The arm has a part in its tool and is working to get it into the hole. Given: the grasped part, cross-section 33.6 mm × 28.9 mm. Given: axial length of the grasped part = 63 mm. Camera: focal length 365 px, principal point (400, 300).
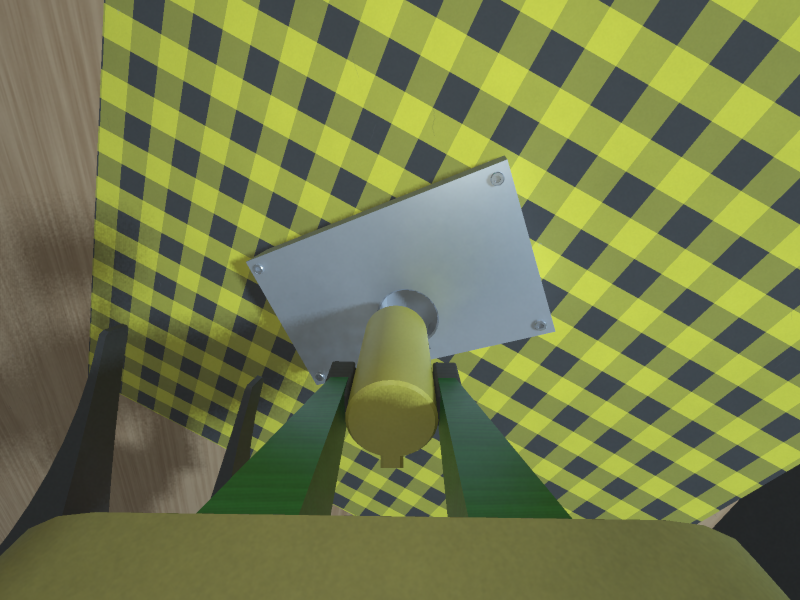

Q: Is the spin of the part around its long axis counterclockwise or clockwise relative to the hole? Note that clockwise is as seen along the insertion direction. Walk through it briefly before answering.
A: Across its tip, its midline runs from (367, 333) to (424, 333)
Matched to the hole, that would run from (370, 342) to (422, 323)
So it's rolled about 22° clockwise
Answer: Clockwise
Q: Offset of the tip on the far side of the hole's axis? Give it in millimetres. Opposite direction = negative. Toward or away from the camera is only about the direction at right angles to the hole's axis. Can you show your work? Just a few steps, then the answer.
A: Tip at (396, 333), hole at (407, 317)
Gap along the axis ≈ 11.9 mm
Pushed straight in, it lands at (401, 321)
Its miss has a component of 5.8 px away from the camera
Scale that way ≈ 1.73 px/mm
Offset = 5.8 / 1.73 = 3.4 mm
Answer: 3.4
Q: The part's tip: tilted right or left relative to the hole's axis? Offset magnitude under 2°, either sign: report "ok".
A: Left
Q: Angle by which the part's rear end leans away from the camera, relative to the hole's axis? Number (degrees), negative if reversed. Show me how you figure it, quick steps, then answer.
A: Tip at (396, 333)
50 mm back along its center line: (392, 396)
If it were straight, that would be at (365, 405)
The difference has a component of 16.6 px toward the camera
At about 2.17 px/mm, that's 16.6 / 2.17 = 7.6 mm
Its rear end leans asin(7.6 / 50) = 9° that way, so its tip points away from the camera
Answer: -9
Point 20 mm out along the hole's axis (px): (399, 338)
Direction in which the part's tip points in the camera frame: [0.01, -0.35, 0.94]
